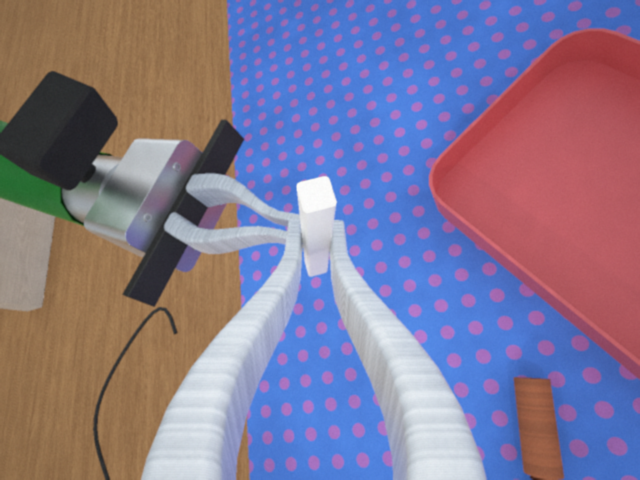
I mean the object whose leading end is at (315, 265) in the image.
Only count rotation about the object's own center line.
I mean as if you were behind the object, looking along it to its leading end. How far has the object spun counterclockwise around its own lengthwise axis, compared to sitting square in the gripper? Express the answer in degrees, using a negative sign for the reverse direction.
16

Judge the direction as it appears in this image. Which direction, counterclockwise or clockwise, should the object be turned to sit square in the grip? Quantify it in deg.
16 degrees clockwise

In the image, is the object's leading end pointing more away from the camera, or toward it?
away

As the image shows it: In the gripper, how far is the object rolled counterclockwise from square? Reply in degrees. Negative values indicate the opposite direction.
16

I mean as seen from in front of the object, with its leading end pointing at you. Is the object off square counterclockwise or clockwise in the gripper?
clockwise
